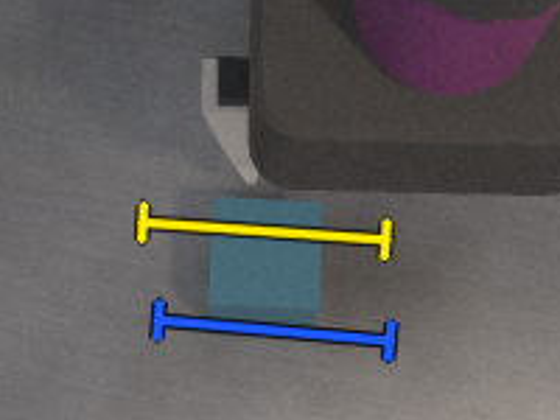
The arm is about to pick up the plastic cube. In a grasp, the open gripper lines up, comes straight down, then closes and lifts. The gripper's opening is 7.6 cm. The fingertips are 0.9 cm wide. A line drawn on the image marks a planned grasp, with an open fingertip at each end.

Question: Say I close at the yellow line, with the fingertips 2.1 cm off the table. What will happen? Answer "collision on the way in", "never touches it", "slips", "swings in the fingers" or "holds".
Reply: holds
